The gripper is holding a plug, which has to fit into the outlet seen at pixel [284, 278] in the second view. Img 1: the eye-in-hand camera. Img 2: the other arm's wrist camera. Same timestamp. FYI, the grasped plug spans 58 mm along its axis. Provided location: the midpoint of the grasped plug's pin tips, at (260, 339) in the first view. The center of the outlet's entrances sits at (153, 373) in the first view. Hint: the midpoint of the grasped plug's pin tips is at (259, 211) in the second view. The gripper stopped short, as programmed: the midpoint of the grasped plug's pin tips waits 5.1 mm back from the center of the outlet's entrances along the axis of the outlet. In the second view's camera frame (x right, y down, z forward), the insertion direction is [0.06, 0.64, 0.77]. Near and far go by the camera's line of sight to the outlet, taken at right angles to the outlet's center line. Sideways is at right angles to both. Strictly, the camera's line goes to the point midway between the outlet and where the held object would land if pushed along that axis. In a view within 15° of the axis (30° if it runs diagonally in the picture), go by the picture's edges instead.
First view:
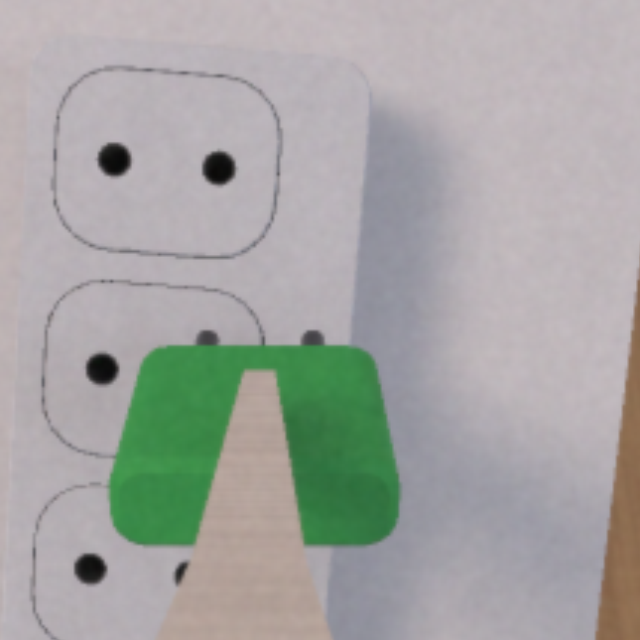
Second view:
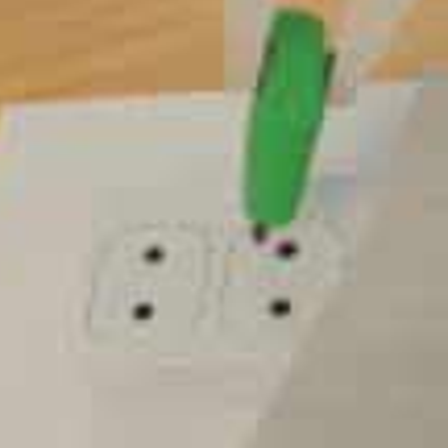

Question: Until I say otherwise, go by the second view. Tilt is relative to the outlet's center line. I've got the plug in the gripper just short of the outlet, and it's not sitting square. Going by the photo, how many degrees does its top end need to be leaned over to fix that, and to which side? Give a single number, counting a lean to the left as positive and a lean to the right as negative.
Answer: 19.4°
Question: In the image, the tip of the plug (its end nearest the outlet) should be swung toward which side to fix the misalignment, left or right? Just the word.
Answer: right
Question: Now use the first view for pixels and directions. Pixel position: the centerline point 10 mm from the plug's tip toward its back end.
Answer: (259, 362)
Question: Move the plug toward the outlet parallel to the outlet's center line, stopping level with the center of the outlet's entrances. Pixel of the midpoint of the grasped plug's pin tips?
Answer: (260, 338)
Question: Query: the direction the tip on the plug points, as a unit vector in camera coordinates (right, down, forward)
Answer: [0.00, -0.46, 0.89]
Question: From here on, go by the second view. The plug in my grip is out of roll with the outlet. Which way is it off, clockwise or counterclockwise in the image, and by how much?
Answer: Counterclockwise, by 4.6°.
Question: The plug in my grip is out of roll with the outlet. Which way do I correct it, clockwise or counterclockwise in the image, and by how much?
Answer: Clockwise, by 4.6°.
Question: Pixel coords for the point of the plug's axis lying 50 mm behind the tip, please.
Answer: (291, 84)
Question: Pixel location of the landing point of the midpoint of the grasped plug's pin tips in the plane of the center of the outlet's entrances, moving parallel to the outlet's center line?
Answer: (262, 222)
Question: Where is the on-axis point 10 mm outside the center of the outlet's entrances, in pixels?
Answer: (277, 256)
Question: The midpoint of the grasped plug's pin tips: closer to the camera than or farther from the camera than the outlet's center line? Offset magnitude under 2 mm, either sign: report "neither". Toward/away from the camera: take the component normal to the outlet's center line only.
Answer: farther
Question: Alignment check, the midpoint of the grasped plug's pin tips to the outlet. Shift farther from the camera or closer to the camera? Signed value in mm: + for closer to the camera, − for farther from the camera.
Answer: 20.9
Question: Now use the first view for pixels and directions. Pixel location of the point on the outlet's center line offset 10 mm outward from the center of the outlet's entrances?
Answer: (147, 377)
